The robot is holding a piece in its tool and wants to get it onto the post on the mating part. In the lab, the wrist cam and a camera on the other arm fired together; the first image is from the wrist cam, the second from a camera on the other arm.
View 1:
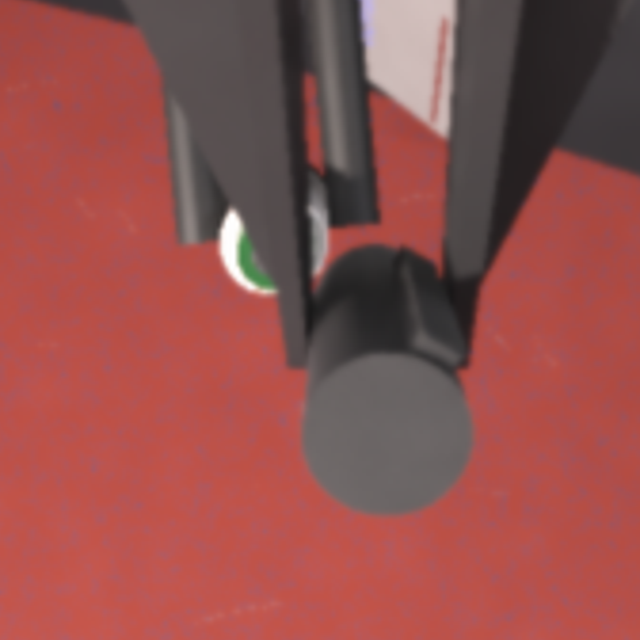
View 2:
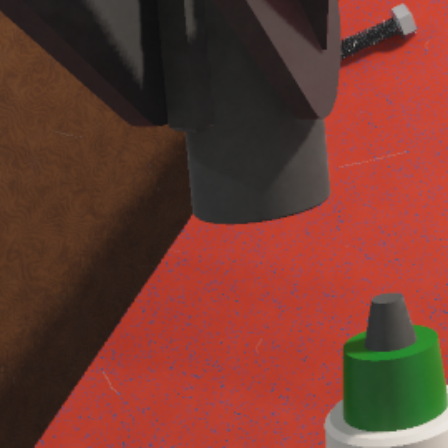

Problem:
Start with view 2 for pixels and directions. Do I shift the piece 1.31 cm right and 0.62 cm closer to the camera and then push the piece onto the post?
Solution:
Not yet. Swing the piece's rear end 3° farther from the camera, pivoting on its leading end. Then make that move, and push it straight on.
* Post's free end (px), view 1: (270, 264)
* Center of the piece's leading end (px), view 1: (374, 301)
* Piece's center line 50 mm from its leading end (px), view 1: (386, 425)
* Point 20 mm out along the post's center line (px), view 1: (262, 305)
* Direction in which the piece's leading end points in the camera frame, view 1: [-0.09, -0.33, 0.94]
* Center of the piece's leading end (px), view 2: (263, 203)
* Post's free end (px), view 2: (387, 298)
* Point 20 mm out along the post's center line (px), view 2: (372, 120)
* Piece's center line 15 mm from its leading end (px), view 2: (251, 76)
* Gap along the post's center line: 1.10 cm
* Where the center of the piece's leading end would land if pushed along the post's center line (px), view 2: (270, 298)
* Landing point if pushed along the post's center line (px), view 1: (371, 279)
